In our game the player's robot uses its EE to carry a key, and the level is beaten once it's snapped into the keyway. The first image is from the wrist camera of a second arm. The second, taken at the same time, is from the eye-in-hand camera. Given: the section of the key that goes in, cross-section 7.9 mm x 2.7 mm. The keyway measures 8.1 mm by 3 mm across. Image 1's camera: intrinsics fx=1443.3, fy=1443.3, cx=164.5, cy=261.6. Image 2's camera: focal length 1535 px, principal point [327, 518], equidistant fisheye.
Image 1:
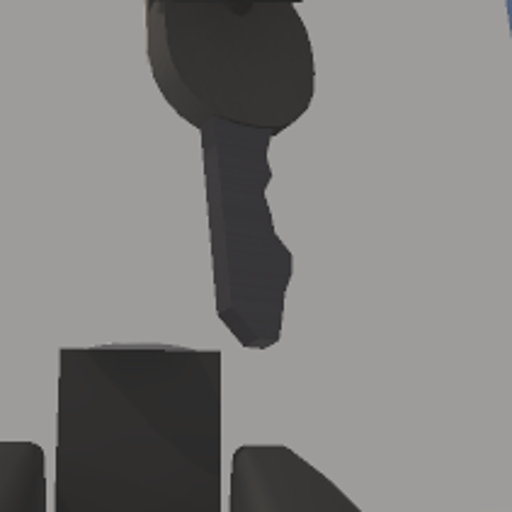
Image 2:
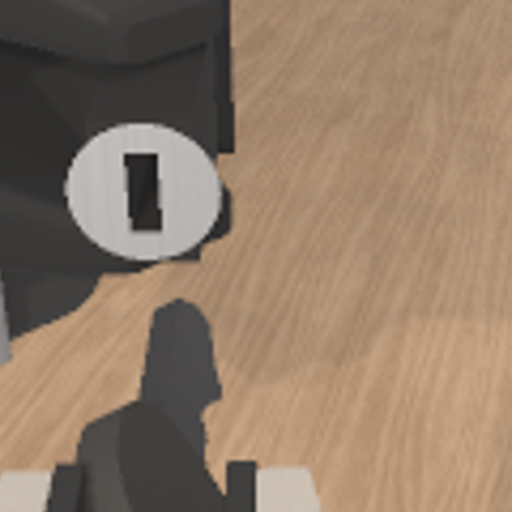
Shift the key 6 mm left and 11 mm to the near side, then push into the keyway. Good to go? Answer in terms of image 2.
No. Tilt the key's back end 4.9° to the far side, pivoting on its tip. Roll it 28.6° clockwise, as seen from its back end. Then make that move, and guide it straight in.
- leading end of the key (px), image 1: [261, 343]
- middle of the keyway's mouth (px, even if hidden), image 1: [140, 363]
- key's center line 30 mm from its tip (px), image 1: [233, 70]
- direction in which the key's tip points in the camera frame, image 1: [0.07, 0.93, -0.36]
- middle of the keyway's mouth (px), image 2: [143, 193]
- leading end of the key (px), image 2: [191, 321]
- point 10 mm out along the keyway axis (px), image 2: [130, 249]
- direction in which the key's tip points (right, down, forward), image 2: [-0.02, -0.58, 0.81]
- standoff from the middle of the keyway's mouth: 3 mm
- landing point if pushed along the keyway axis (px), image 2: [193, 303]
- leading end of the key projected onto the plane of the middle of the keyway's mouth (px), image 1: [261, 375]
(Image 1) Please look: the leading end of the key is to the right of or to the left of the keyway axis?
right
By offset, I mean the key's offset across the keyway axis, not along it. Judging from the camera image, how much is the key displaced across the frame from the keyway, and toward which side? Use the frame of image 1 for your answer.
12 mm toward the right
